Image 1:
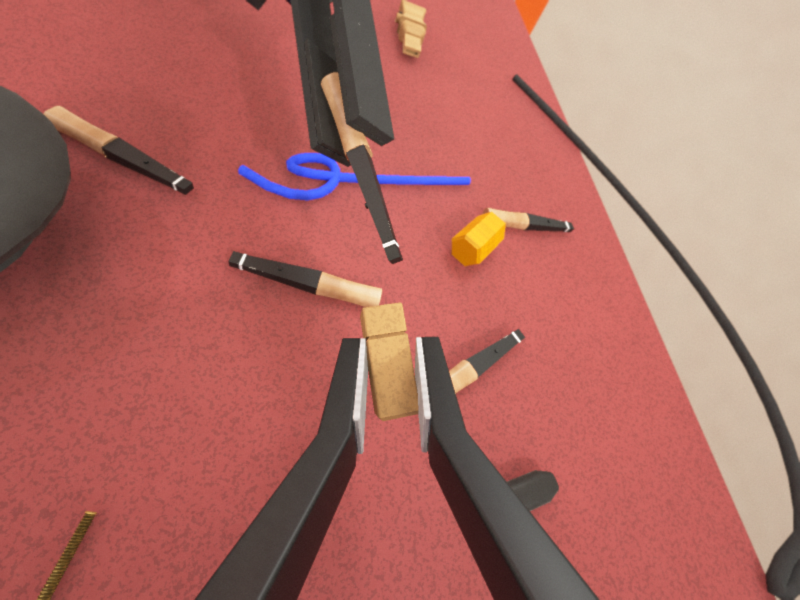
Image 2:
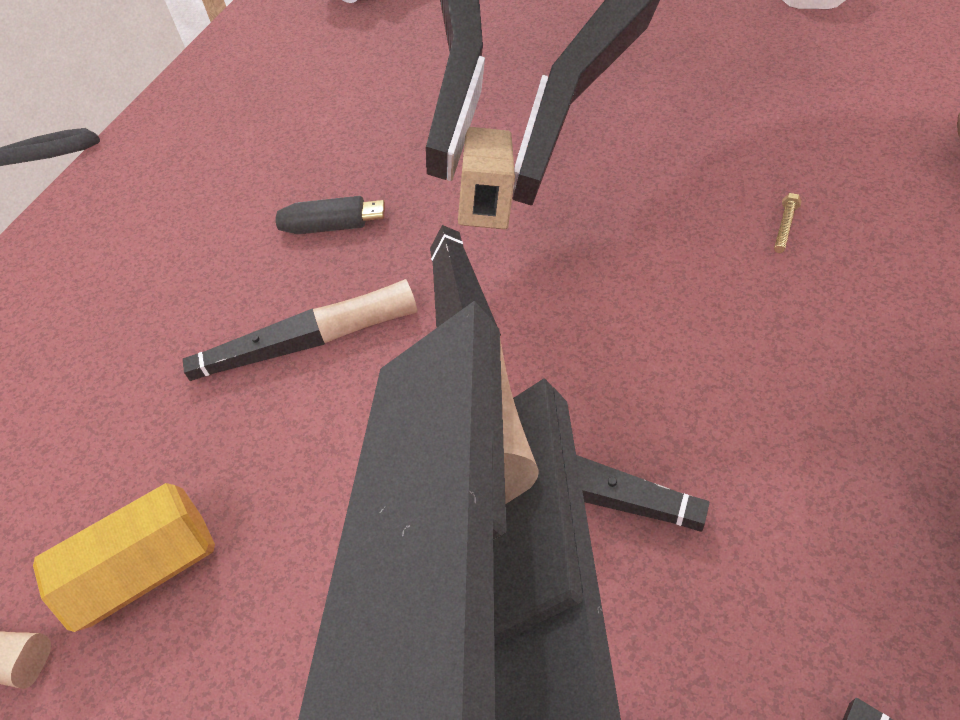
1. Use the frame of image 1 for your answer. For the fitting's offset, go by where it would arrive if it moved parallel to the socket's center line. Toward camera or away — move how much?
4.1 mm toward the camera.
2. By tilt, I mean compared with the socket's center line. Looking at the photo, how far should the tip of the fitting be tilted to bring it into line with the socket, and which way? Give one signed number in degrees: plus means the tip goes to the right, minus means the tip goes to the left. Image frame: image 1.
-9°
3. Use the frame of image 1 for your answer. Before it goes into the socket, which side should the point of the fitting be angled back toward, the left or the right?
It should be angled back toward the left.
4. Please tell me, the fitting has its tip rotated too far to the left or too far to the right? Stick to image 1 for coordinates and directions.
Too far to the right.
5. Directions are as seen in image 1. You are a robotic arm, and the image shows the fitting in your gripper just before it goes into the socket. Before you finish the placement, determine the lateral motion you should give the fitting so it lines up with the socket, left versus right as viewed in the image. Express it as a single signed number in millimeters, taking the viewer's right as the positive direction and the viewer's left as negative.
-7.1 mm
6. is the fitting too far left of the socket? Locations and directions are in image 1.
no
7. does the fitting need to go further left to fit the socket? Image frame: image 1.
yes
